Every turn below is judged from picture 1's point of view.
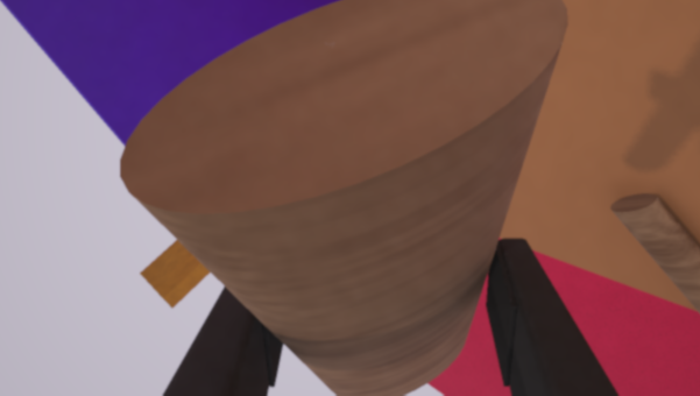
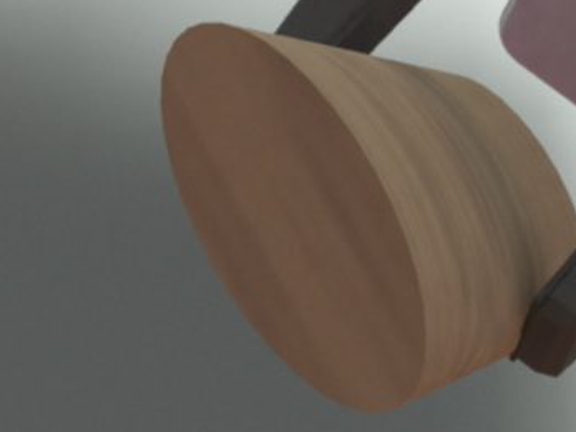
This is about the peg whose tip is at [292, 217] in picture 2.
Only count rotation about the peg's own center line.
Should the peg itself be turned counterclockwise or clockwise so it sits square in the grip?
Clockwise
